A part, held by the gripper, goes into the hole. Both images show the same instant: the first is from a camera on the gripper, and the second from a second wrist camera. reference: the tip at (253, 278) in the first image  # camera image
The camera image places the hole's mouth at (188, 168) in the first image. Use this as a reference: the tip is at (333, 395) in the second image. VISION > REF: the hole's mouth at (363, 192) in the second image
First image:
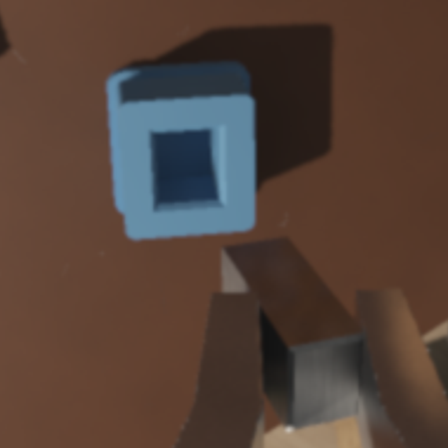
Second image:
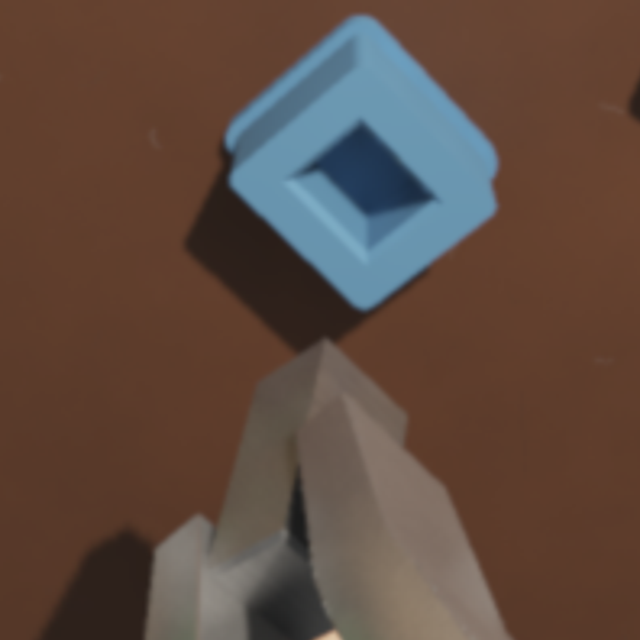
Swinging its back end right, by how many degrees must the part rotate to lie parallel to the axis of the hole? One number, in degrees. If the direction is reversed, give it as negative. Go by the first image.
-9.0
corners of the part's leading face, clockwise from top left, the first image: (224, 248), (281, 239), (280, 306), (226, 316)
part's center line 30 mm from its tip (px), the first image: (312, 365)
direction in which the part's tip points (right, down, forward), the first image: [-0.29, -0.45, 0.84]
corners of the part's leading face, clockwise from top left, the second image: (266, 379), (326, 340), (399, 410), (339, 445)
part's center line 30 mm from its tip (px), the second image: (299, 558)
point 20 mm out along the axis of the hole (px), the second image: (365, 247)
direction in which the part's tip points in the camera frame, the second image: [0.21, -0.65, 0.73]
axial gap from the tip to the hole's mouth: 54 mm
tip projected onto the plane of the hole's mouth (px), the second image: (336, 216)
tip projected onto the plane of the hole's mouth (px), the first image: (215, 165)
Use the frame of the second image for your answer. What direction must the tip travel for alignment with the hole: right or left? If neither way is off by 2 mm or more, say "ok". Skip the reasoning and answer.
right
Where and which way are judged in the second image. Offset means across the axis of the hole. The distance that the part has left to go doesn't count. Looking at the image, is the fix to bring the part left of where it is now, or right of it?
The fix is to bring it right.
